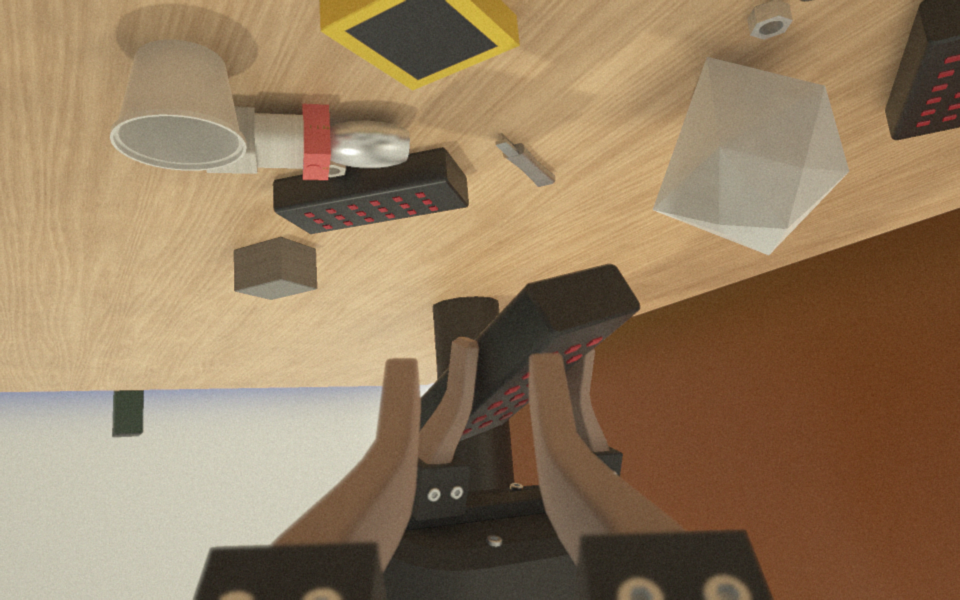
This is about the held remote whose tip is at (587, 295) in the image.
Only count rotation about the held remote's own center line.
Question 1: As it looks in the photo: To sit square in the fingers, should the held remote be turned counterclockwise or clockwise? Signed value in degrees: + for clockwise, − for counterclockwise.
16
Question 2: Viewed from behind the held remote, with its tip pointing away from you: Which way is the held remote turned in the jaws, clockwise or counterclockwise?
Clockwise
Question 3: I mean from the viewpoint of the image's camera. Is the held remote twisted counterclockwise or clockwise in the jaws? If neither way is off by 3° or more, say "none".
Counterclockwise
